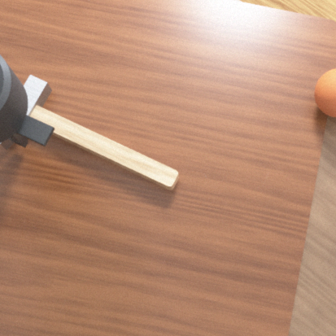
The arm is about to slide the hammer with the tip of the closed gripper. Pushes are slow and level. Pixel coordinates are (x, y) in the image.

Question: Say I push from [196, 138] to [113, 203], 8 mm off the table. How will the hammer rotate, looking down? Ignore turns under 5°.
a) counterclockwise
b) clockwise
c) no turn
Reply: b
